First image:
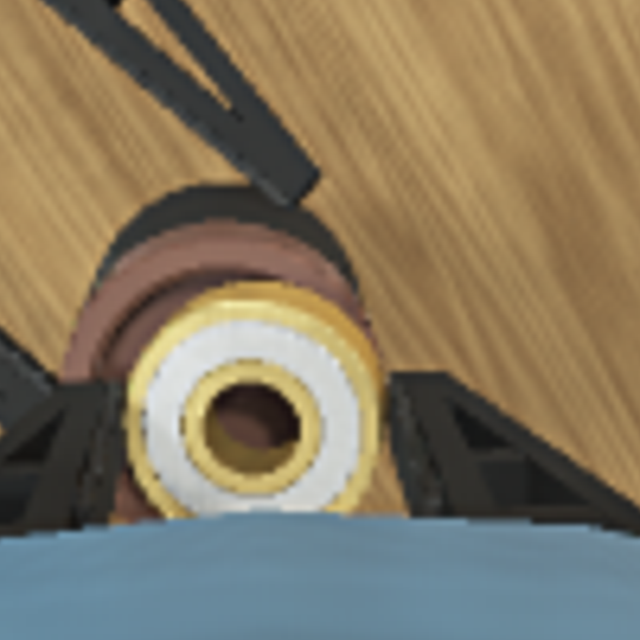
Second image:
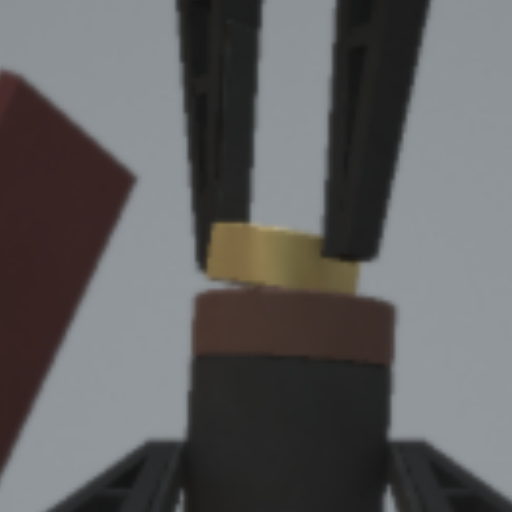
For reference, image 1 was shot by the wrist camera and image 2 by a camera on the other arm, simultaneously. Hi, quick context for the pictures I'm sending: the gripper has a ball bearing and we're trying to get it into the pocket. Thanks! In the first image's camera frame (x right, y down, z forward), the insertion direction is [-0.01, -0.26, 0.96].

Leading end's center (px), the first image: (262, 404)
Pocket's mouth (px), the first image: (222, 399)
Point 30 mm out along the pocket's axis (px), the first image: (218, 513)
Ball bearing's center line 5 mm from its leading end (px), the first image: (254, 421)
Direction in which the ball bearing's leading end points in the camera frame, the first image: [0.12, -0.28, 0.95]
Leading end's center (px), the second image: (280, 290)
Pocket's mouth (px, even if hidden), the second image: (295, 301)
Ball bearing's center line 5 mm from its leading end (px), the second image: (286, 251)
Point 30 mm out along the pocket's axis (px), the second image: (308, 68)
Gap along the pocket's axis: 1.7 mm
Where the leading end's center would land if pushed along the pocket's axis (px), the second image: (279, 302)
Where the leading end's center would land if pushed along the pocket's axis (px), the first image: (261, 399)
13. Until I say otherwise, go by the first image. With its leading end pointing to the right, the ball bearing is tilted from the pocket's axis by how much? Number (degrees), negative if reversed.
+7
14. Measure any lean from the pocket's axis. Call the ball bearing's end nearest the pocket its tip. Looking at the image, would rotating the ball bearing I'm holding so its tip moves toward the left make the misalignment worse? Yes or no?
No
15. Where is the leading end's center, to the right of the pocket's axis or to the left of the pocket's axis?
Right
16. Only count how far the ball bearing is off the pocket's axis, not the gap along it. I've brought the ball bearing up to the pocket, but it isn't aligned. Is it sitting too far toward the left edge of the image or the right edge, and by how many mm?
The right edge, 3.1 mm
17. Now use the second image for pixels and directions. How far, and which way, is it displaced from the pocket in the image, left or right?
2.1 mm left
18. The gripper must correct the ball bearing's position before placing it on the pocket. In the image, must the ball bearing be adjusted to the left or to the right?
To the right
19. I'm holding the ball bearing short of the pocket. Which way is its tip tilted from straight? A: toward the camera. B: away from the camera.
B
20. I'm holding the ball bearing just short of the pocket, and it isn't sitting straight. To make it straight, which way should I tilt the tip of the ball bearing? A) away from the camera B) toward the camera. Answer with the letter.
B
